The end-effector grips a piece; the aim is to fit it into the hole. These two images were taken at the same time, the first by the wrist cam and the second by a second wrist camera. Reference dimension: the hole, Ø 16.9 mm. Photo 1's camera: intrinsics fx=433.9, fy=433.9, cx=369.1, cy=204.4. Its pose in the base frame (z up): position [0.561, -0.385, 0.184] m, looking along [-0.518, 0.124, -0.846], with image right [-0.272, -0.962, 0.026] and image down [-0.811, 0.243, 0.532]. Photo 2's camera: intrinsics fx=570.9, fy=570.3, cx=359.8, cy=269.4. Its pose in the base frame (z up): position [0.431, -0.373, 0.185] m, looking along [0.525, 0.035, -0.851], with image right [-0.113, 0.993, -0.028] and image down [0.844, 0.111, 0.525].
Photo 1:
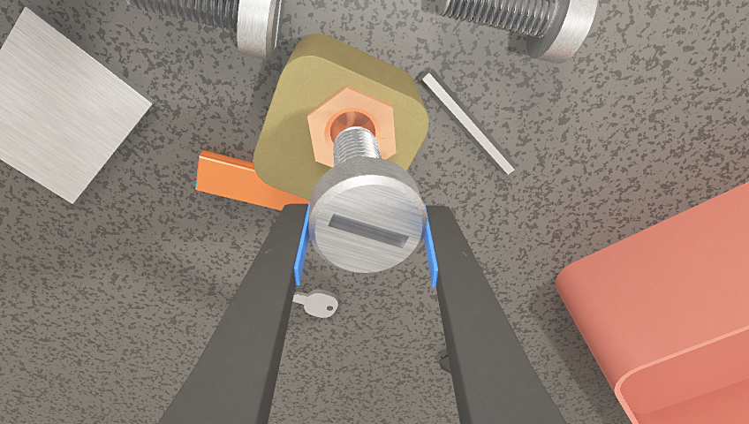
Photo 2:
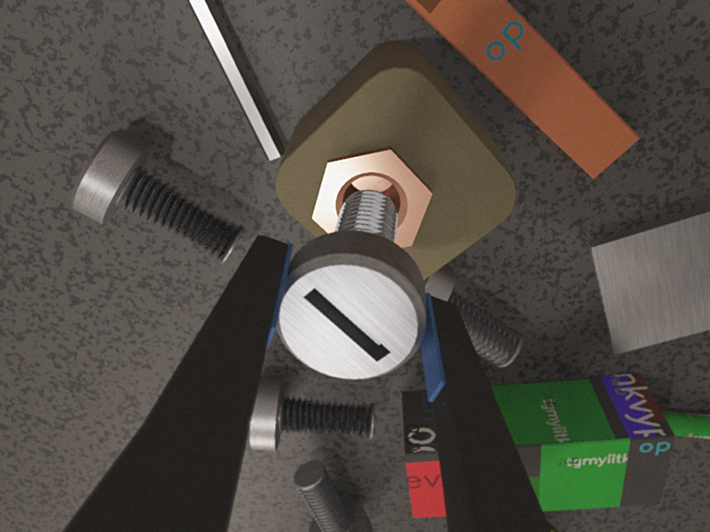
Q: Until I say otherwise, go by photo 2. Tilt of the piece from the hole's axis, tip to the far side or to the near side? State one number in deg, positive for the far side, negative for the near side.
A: 1

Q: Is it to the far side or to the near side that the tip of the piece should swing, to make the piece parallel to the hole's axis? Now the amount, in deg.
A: Near side, 1°

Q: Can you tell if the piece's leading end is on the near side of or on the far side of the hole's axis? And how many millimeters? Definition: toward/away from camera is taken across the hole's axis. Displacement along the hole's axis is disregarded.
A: Near side, 1 mm

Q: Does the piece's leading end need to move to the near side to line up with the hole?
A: No

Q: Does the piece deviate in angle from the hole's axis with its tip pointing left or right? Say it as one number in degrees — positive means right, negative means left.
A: 4
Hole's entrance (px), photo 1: [352, 135]
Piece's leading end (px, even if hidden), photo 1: [355, 146]
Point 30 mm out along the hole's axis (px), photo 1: [352, 173]
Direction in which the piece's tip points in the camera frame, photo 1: [-0.10, -0.53, 0.84]
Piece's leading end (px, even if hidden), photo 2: [369, 215]
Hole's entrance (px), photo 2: [371, 206]
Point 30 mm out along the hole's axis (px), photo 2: [369, 259]
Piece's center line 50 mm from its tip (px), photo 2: [348, 320]
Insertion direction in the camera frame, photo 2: [0.03, -0.53, 0.85]
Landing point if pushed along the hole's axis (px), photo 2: [369, 202]
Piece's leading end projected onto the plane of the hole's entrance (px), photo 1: [355, 137]

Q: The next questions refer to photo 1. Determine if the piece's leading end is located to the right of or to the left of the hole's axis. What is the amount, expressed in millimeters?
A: Right, 1 mm

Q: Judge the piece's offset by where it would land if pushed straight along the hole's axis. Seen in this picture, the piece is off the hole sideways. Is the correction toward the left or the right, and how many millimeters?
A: Toward the left, 1 mm

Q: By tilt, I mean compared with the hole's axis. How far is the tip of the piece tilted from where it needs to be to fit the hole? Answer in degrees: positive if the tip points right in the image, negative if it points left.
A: -4°

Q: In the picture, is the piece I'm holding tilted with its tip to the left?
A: Yes
